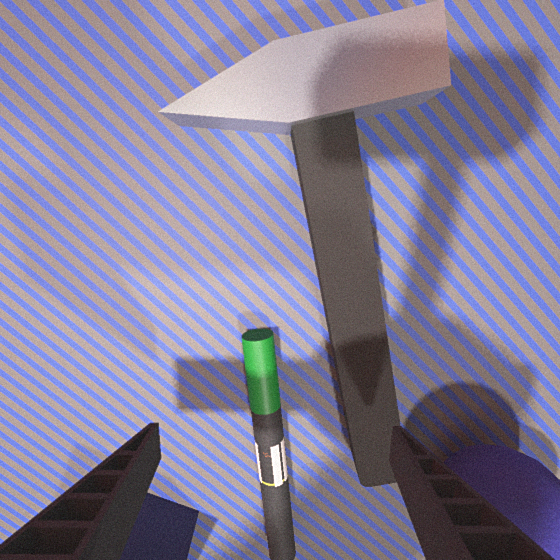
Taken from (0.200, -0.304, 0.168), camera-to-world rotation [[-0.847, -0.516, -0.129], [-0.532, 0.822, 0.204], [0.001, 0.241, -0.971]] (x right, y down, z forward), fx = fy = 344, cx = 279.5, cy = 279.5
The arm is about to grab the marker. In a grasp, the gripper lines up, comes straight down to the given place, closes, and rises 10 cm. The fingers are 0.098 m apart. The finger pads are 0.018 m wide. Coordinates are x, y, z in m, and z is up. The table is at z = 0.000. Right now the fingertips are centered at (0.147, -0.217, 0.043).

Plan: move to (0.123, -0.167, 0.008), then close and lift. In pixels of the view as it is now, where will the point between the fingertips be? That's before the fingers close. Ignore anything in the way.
(264, 482)

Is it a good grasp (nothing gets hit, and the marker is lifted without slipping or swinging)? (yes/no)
yes
